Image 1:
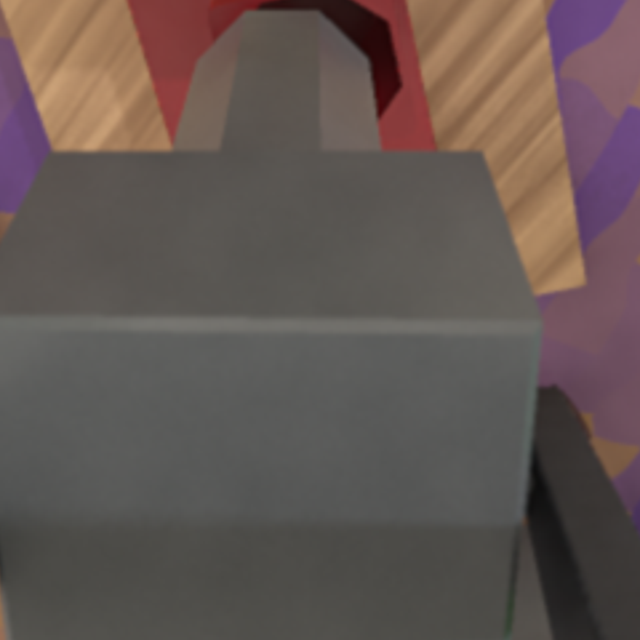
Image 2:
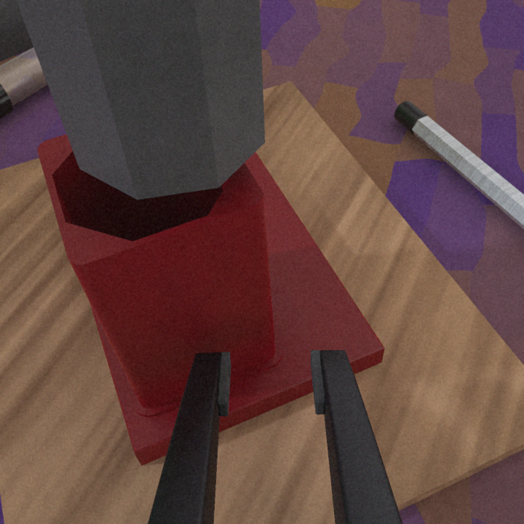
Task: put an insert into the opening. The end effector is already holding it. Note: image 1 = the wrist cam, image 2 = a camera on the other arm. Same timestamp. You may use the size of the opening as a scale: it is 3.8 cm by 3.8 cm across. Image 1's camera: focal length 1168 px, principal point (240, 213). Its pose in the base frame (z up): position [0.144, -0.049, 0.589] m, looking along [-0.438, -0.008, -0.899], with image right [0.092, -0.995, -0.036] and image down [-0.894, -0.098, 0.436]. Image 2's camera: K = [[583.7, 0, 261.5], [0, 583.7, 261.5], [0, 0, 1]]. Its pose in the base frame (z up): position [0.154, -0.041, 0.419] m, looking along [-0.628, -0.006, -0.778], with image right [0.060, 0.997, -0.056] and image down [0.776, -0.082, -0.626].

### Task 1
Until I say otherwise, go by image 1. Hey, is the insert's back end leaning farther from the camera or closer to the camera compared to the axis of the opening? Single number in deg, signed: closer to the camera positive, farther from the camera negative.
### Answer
1

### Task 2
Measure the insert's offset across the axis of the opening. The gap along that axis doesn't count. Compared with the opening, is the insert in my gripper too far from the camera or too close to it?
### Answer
It's too far from the camera.

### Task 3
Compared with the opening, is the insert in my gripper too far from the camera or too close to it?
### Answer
It's too far from the camera.

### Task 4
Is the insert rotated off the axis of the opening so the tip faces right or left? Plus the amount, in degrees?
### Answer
Right, 1°

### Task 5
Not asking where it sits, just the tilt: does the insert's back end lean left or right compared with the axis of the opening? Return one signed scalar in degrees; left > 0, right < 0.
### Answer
1
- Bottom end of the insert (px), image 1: (282, 93)
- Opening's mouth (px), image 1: (314, 73)
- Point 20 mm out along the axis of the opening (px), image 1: (316, 103)
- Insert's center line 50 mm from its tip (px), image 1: (276, 182)
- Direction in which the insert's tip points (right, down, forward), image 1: [0.06, -0.42, 0.90]
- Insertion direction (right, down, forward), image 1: [0.04, -0.44, 0.90]
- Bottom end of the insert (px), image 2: (170, 131)
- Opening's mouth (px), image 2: (144, 170)
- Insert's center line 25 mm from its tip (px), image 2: (148, 19)
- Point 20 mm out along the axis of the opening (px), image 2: (122, 92)
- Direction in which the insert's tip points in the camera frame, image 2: [0.04, 0.62, 0.79]
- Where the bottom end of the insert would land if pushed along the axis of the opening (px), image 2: (176, 158)
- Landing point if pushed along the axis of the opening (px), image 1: (282, 81)
